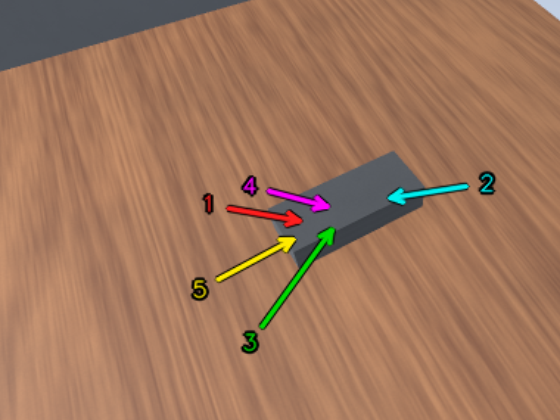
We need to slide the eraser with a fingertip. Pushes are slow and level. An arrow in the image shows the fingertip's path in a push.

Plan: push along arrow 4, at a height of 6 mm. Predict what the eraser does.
It slides, and turns counterclockwise by about 25° (seen from above).
